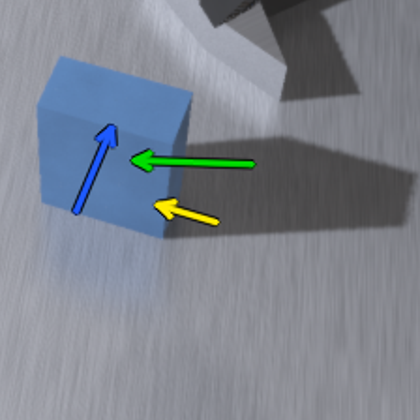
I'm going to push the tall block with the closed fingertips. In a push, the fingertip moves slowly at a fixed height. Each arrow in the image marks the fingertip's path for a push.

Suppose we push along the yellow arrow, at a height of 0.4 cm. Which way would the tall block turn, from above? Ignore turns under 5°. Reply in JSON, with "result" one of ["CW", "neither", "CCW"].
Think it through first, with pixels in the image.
The push goes from (216, 222) to (158, 205).
In the image, it goes mostly left.
The center of mass is at (113, 150). Projected to the push's height, it's at (111, 191).
The push's line passes through the center of mass.
Pushing left, through the center of mass, slides it with almost no turn.
Answer: {"result": "neither"}
